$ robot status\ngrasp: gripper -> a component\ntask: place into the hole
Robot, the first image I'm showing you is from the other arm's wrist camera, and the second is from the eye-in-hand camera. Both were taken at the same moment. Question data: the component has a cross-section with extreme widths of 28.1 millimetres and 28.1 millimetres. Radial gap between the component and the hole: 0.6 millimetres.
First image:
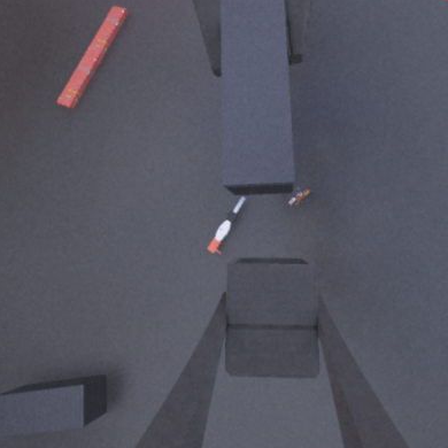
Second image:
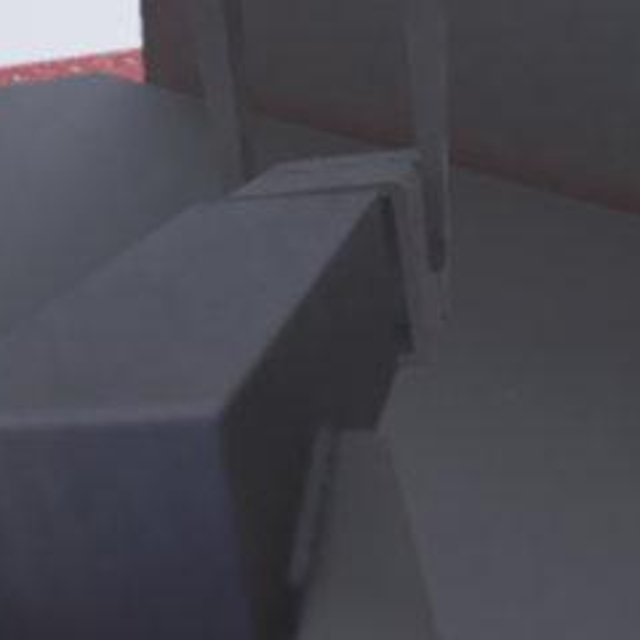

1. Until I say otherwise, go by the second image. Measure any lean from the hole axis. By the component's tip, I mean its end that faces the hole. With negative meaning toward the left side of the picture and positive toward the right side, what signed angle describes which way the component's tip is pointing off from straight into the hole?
-2°
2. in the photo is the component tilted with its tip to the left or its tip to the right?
left
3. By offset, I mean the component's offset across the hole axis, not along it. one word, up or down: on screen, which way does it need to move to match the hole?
down
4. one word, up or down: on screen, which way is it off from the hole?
up
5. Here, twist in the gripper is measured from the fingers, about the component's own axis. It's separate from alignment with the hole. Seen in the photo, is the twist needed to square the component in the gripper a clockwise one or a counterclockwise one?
It's a clockwise twist.
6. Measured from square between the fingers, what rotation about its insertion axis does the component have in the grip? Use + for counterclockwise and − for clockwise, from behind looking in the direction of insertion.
5°
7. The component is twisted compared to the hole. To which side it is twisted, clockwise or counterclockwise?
Clockwise
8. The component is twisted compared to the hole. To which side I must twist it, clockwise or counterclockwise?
Counterclockwise
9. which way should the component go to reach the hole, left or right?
left
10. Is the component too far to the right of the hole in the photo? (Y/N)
Y
